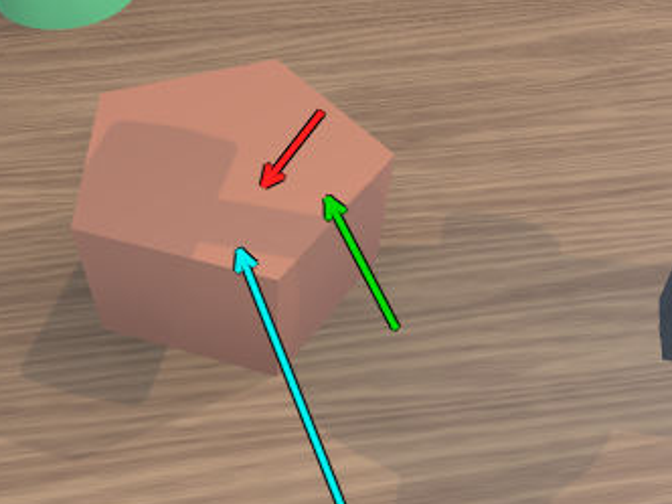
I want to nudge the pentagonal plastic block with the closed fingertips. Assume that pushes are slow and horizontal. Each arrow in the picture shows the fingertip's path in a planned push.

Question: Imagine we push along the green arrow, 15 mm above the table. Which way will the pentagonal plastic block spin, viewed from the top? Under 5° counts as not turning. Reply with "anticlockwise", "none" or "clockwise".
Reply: anticlockwise
